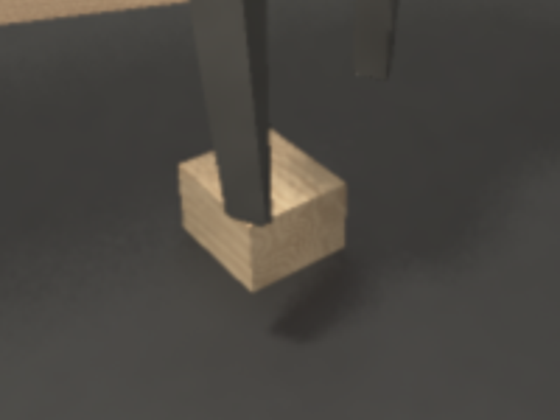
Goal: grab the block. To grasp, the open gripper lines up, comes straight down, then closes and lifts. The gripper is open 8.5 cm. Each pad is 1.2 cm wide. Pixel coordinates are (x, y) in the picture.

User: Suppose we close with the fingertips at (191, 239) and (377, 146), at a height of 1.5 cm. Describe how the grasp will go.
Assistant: It's held firmly, and lifts cleanly.
